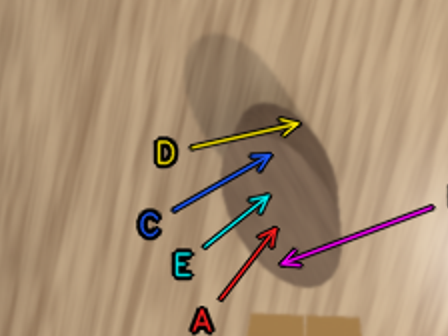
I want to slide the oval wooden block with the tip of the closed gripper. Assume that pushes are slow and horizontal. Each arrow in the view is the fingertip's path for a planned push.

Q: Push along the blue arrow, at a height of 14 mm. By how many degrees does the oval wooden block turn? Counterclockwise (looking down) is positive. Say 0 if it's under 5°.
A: -36
